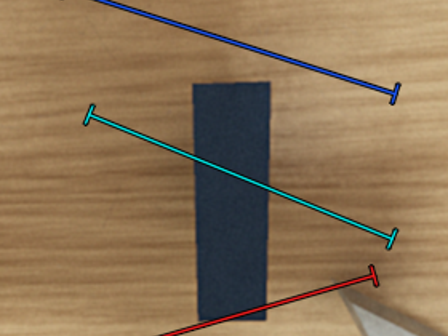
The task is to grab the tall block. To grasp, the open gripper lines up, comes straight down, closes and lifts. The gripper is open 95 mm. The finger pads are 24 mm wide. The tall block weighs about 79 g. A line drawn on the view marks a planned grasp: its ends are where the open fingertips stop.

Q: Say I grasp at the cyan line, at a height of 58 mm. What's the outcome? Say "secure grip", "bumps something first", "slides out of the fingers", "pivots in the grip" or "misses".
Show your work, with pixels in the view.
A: Open fingertips: (89, 114) and (392, 239)
Way in: clear.
The fingers overlap it by 25 mm from their tips.
Width at the pads: 29 mm
Once gripped, the pads press on it head-on.
Weight: about 79 g
Center of mass: (224, 188), 7 mm horizontally from the middle of where it's gripped
The pads can hold that.
Answer: secure grip
